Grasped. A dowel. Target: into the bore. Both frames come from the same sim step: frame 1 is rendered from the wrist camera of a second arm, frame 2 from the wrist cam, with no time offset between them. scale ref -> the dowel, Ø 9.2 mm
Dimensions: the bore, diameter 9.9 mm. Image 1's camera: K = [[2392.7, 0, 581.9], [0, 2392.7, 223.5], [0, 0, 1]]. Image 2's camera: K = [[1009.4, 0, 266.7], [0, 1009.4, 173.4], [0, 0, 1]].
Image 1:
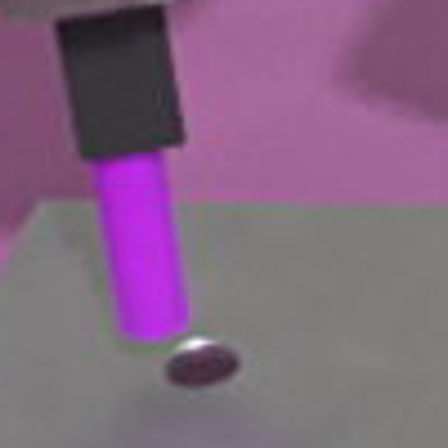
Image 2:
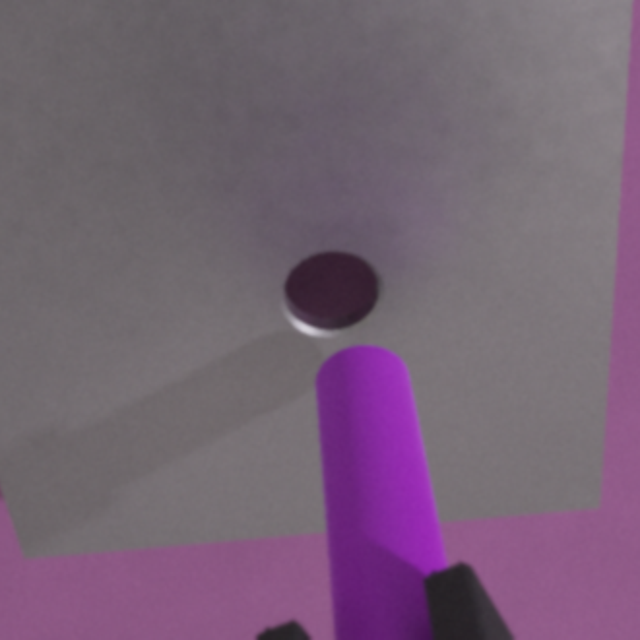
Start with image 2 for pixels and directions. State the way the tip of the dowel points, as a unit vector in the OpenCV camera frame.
[-0.01, -0.48, 0.88]
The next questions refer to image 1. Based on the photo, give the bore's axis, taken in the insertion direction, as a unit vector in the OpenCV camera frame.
[0.05, 0.84, 0.54]
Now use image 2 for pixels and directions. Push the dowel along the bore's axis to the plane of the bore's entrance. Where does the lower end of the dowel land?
[354, 328]
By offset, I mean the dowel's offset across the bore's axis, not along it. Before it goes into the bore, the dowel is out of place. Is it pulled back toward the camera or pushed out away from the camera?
Pushed out
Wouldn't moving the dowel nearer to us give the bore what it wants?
Yes
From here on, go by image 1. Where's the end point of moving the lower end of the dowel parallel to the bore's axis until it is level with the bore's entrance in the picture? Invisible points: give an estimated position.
[164, 371]
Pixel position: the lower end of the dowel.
[154, 319]
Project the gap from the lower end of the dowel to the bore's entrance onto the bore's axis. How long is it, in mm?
9 mm
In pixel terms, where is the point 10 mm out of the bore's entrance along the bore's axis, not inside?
[191, 301]
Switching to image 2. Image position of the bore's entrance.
[331, 294]
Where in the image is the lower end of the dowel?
[362, 382]
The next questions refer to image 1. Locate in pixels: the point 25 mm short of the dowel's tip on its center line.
[126, 155]
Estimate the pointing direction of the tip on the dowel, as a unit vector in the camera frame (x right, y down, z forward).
[0.04, 0.84, 0.54]
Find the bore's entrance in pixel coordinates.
[201, 363]
